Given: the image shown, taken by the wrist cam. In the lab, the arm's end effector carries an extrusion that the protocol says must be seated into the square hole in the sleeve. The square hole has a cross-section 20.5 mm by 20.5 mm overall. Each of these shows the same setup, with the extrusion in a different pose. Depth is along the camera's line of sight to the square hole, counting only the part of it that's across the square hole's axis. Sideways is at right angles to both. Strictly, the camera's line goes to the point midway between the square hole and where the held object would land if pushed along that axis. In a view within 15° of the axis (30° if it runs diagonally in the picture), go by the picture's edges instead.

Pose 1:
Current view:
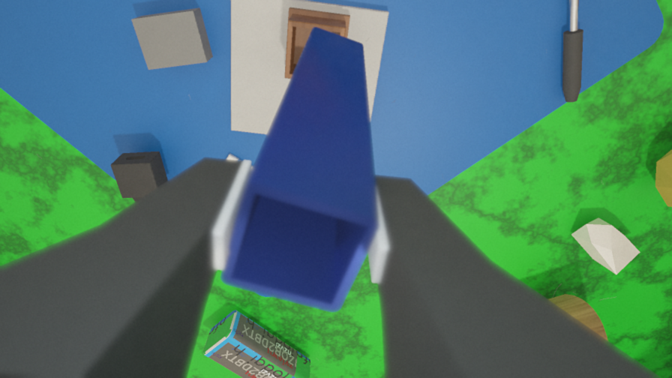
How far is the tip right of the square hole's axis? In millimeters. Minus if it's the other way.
8
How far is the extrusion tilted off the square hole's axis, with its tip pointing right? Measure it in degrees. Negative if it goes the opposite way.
2
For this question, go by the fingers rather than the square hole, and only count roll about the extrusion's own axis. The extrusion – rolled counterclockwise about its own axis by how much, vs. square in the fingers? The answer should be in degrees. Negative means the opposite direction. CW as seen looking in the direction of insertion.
-12
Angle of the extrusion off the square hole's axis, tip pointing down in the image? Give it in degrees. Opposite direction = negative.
-2
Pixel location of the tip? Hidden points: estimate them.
(330, 61)
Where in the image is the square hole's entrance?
(314, 53)
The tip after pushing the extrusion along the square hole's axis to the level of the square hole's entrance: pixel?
(331, 45)
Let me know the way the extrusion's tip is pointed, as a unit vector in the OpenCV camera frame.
[0.03, -0.51, 0.86]

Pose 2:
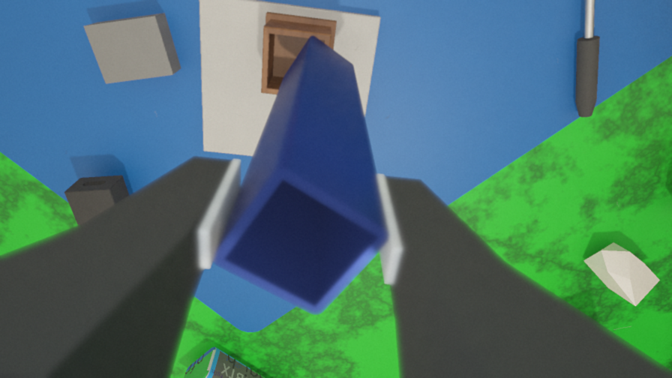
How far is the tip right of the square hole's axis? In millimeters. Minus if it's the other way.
9
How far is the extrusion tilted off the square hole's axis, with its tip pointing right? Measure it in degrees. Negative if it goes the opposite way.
0
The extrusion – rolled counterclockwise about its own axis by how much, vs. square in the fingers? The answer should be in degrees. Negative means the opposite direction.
-29
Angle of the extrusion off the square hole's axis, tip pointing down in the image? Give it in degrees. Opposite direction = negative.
0
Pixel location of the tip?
(318, 72)
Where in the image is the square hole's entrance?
(295, 64)
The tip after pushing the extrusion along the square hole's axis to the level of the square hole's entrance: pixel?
(318, 72)
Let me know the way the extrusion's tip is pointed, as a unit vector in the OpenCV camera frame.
[-0.02, -0.47, 0.88]

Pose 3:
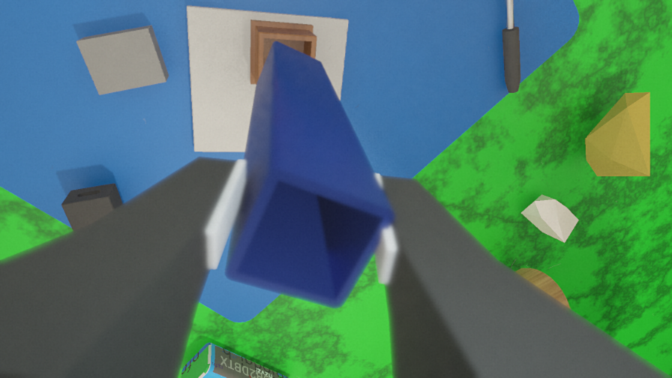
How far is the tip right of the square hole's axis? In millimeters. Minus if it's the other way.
-2
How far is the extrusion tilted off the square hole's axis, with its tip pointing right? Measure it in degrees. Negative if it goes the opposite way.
6
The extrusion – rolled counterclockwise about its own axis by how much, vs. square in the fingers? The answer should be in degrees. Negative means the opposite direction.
-19
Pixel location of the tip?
(288, 76)
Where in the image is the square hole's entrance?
(287, 64)
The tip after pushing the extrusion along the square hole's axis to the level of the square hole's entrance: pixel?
(281, 62)
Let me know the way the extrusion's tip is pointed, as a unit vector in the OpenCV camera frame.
[-0.13, -0.46, 0.88]

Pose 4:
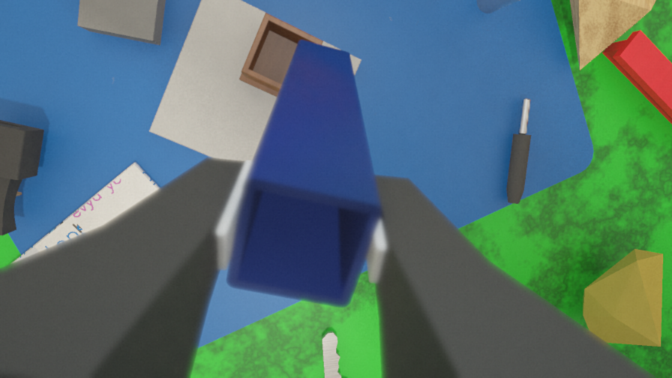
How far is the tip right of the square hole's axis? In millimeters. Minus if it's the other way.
14
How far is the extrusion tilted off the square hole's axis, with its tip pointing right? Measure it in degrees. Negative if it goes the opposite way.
7
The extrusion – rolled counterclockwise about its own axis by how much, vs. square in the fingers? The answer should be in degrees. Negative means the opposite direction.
-8
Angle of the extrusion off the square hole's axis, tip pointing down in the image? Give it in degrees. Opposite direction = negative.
-19
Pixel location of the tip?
(319, 72)
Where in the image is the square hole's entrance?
(282, 56)
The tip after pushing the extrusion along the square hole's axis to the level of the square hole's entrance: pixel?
(316, 74)
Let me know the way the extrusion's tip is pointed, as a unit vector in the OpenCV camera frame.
[-0.02, -0.47, 0.88]

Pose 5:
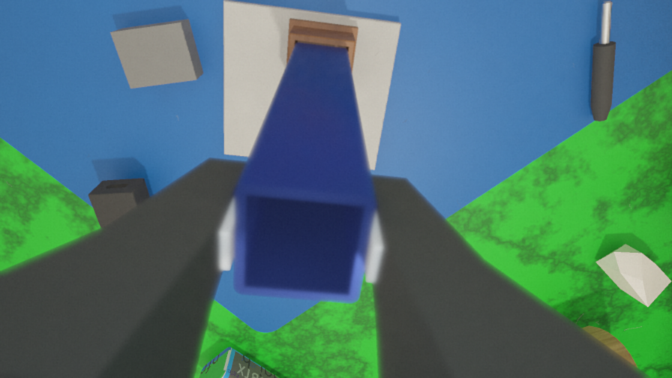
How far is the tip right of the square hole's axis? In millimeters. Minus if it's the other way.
0
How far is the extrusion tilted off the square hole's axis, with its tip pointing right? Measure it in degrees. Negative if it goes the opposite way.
0
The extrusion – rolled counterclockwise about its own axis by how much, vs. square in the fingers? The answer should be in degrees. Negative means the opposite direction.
0
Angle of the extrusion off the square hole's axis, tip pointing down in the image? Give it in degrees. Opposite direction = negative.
0
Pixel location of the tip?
(319, 72)
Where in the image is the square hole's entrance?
(319, 70)
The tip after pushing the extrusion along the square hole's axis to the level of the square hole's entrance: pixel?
(319, 70)
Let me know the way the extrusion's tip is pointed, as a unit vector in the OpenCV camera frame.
[-0.02, -0.47, 0.88]

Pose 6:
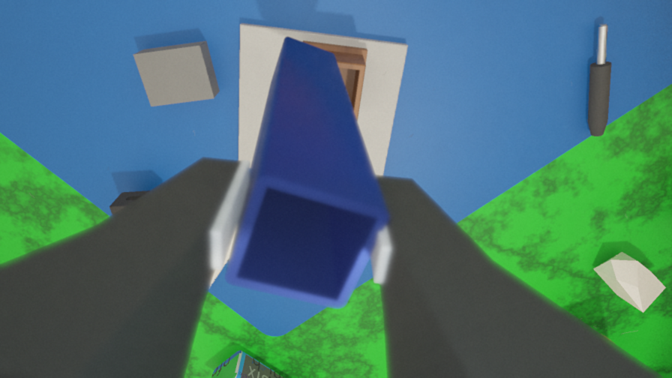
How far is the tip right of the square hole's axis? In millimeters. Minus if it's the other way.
-11
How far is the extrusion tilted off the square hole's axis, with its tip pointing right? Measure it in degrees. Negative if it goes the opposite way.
-4
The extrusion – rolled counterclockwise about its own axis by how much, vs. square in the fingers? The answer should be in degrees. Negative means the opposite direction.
-14
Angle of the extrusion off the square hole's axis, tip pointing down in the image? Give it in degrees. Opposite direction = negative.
0
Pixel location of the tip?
(302, 70)
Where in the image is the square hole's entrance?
(331, 92)
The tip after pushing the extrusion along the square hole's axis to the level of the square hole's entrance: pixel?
(303, 65)
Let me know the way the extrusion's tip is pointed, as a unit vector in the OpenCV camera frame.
[-0.08, -0.48, 0.87]

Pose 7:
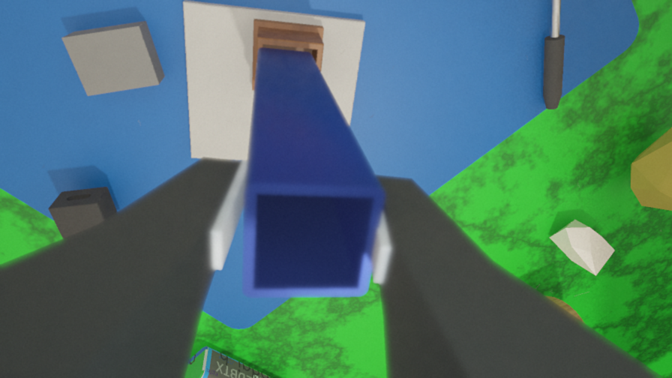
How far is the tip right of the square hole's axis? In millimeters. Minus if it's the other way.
-2
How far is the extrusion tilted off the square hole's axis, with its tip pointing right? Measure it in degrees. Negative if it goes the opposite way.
-1
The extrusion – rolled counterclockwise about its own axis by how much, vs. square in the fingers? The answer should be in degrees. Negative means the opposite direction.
0
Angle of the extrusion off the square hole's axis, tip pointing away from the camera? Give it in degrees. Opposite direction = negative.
4
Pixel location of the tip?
(283, 76)
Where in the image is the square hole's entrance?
(288, 74)
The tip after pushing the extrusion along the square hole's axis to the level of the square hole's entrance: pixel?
(283, 75)
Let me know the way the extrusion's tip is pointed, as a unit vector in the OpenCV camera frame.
[-0.15, -0.45, 0.88]

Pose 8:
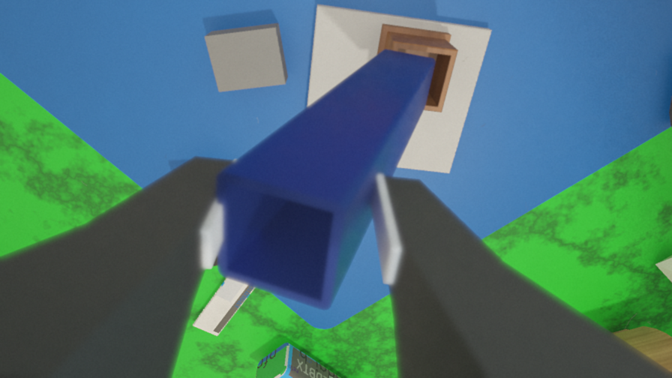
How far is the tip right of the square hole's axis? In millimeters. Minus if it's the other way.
-5
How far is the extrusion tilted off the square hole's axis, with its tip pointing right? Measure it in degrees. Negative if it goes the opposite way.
14
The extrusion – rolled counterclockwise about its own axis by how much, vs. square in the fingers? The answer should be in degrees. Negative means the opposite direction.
0
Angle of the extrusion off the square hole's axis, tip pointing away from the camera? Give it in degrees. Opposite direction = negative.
13
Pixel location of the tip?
(403, 80)
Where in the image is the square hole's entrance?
(418, 78)
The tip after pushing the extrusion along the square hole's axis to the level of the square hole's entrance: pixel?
(401, 76)
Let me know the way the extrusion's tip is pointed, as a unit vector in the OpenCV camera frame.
[0.30, -0.43, 0.85]
